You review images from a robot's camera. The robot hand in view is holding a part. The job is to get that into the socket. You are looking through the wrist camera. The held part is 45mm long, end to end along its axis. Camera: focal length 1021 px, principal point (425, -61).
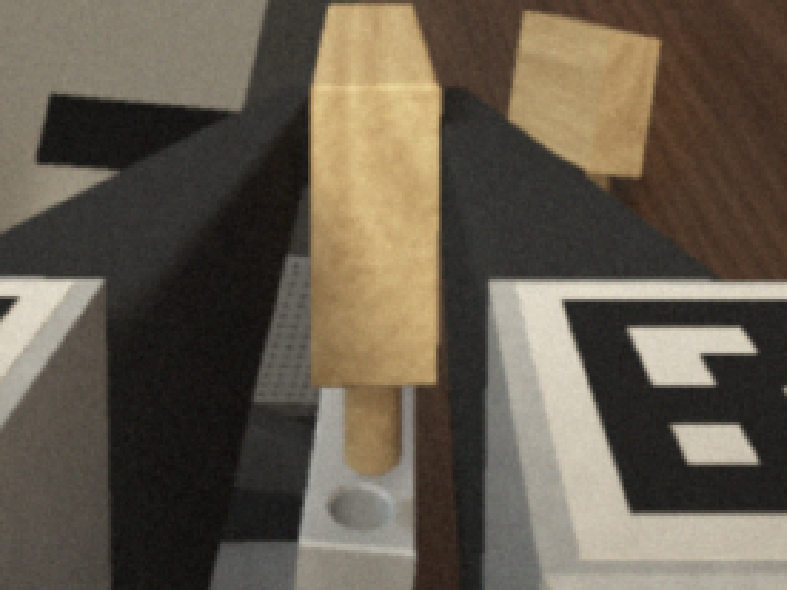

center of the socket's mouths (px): (368, 405)
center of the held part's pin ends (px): (371, 377)
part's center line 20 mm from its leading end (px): (372, 228)
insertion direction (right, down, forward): [-0.11, 0.98, 0.17]
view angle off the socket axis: 56°
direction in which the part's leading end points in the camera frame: [-0.01, 1.00, 0.09]
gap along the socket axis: 4.0 mm
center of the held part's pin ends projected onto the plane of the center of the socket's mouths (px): (368, 405)
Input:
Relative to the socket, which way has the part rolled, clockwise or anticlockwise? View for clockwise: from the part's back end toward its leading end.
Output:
anticlockwise
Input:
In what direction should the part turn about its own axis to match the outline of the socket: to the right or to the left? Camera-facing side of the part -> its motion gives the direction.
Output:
left
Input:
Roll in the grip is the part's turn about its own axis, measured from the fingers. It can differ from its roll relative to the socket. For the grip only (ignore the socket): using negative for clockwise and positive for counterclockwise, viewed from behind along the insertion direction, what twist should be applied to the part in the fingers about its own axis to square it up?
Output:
-3°
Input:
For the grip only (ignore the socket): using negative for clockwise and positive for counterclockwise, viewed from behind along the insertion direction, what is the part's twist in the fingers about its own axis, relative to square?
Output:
3°
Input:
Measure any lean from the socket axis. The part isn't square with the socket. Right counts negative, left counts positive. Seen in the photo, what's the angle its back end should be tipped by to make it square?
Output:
-5°
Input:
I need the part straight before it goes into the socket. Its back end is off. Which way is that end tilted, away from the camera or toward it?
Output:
Away from the camera.
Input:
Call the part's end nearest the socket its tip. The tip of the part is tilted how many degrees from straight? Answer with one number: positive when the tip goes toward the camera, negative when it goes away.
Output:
+4°
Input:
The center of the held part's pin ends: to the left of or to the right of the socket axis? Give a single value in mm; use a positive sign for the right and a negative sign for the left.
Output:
0.0
